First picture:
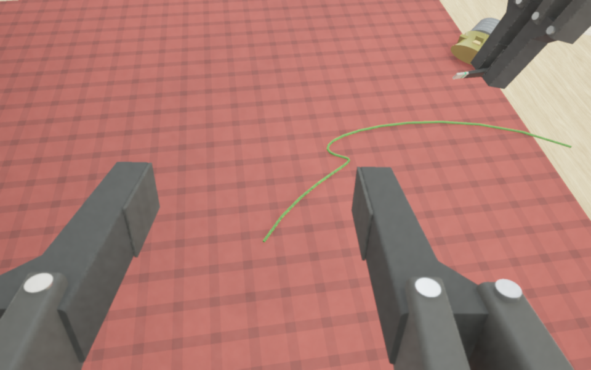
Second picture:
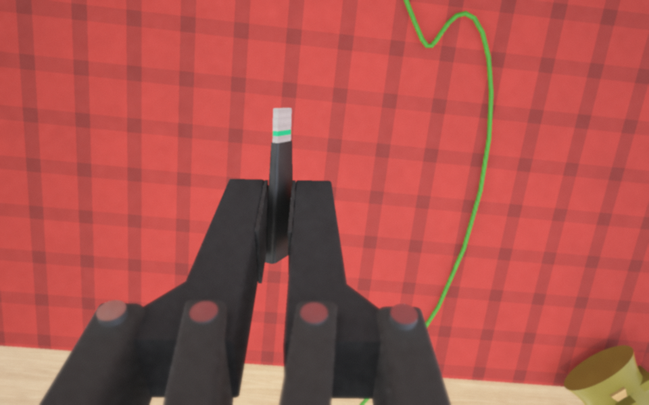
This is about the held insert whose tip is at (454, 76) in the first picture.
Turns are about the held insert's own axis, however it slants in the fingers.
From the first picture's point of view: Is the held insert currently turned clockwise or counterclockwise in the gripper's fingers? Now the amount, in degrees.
Clockwise, 26°
